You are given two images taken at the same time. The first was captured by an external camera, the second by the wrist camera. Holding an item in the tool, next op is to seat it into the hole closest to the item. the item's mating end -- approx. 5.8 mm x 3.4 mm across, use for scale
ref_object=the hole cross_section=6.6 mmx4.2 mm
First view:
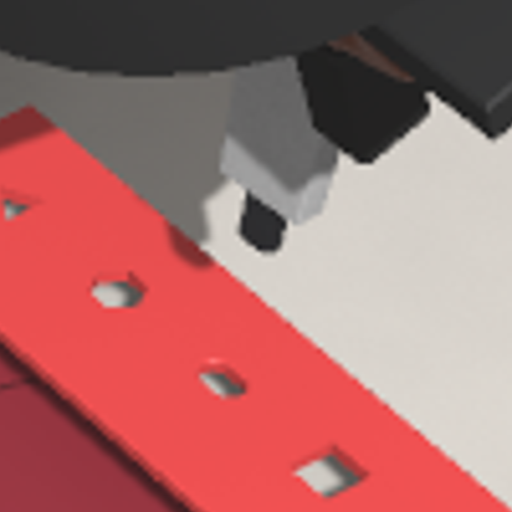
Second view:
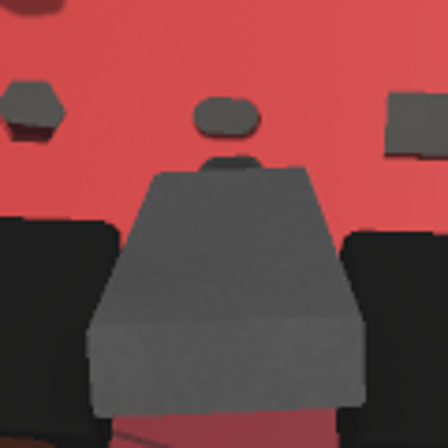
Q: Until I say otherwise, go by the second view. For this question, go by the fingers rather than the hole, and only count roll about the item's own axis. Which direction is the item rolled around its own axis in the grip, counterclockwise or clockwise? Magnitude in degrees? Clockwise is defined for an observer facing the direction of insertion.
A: 4.7° counterclockwise
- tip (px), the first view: (259, 240)
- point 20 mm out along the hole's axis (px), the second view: (221, 187)
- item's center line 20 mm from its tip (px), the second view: (229, 241)
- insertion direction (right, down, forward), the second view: [-0.01, -0.31, 0.95]
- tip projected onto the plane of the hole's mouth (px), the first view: (238, 376)

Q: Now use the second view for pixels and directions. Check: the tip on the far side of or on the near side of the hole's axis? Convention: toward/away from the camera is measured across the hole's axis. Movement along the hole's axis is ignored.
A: near side

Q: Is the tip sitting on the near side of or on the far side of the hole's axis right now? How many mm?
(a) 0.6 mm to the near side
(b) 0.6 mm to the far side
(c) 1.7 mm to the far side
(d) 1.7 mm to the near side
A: d
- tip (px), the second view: (231, 174)

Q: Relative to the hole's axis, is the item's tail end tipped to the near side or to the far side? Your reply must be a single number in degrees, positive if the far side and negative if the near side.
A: -4.6

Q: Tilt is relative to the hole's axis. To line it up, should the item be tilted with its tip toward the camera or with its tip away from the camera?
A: Tilt it 4.6° with its tip toward the camera.
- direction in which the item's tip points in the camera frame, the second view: [-0.02, -0.23, 0.97]
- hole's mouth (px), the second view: (225, 118)
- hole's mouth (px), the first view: (222, 378)
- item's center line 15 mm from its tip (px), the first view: (283, 135)
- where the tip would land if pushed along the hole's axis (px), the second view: (234, 102)
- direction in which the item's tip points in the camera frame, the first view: [-0.06, 0.67, 0.74]

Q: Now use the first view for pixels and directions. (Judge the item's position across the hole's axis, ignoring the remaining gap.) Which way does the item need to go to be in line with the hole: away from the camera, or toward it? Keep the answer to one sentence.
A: It needs to go toward the camera.

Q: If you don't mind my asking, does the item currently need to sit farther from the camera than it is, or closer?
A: closer

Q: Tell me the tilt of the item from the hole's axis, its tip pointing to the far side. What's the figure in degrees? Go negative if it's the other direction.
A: -3.2

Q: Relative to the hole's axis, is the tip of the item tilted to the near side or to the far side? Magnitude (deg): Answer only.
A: 3.2° to the near side
